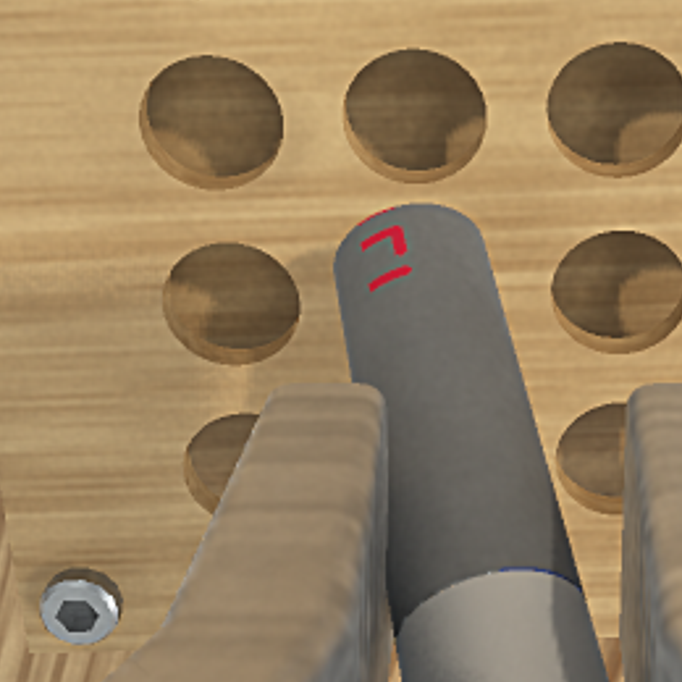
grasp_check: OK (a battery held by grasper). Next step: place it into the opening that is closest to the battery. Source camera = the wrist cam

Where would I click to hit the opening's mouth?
(414, 117)
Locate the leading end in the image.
(409, 256)
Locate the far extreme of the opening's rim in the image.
(405, 183)
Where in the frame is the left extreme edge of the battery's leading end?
(335, 259)
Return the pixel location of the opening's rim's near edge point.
(424, 49)
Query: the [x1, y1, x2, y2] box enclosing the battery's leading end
[335, 201, 480, 309]
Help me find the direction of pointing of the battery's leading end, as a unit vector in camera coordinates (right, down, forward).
[-0.21, -0.60, 0.77]
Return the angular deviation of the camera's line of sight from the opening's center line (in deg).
21°
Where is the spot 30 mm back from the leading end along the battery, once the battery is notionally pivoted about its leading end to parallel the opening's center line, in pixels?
(372, 526)
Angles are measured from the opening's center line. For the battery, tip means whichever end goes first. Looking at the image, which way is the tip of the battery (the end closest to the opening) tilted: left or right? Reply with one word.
left
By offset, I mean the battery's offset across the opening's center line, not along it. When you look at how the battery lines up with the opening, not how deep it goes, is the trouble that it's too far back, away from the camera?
Yes
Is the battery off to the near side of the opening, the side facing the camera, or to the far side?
far
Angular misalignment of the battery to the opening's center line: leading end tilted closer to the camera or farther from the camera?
Closer
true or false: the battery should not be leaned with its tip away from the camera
false
